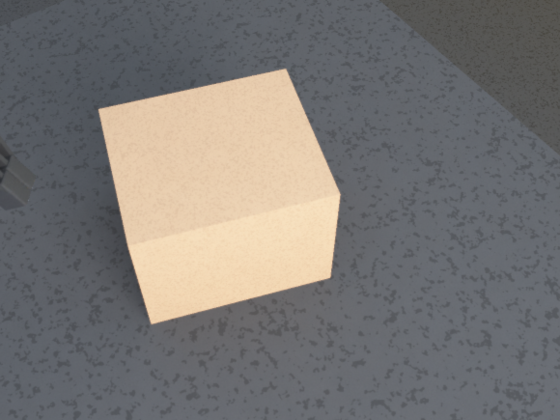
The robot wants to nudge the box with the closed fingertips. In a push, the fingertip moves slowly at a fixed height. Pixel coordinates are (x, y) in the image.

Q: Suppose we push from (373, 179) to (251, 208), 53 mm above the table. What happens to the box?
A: It slides, and turns clockwise by about 25° (seen from above).
